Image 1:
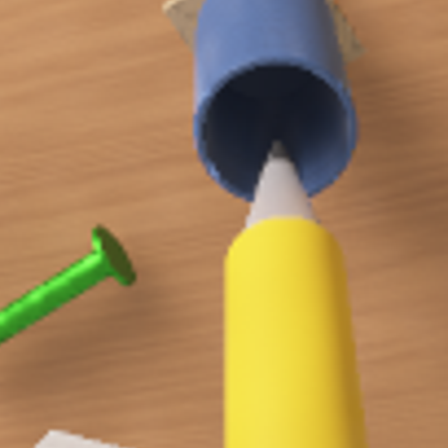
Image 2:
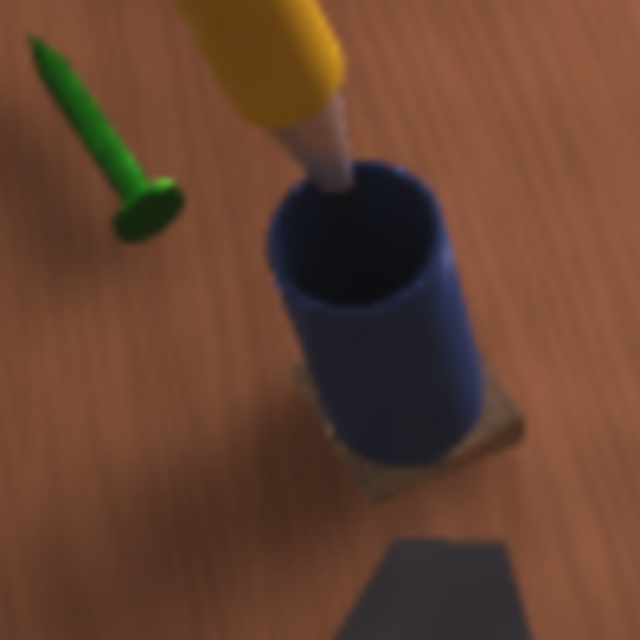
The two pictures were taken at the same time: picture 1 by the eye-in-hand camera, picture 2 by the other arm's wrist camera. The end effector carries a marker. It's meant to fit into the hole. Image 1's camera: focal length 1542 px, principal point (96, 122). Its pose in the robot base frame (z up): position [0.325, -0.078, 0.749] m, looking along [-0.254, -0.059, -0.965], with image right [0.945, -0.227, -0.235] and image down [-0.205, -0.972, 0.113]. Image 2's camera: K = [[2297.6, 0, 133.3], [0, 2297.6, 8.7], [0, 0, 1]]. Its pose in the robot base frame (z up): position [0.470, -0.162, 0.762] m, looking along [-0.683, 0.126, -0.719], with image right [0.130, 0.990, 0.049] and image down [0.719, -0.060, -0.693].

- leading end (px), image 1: (277, 145)
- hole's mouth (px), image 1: (275, 132)
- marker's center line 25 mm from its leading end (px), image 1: (283, 242)
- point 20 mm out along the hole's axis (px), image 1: (281, 190)
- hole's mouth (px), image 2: (354, 235)
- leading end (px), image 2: (352, 209)
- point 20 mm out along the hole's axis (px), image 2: (329, 154)
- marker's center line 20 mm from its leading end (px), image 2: (308, 125)
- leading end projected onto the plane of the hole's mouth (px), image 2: (359, 235)
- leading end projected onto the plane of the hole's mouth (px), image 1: (275, 128)

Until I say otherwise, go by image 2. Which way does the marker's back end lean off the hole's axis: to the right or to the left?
left

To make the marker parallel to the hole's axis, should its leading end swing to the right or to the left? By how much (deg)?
5.7° left

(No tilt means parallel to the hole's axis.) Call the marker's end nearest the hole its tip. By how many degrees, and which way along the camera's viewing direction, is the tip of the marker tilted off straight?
2.3° toward the camera

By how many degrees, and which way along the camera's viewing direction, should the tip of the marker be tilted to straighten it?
2.3° away from the camera

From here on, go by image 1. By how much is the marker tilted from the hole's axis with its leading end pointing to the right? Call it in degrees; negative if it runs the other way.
1.2
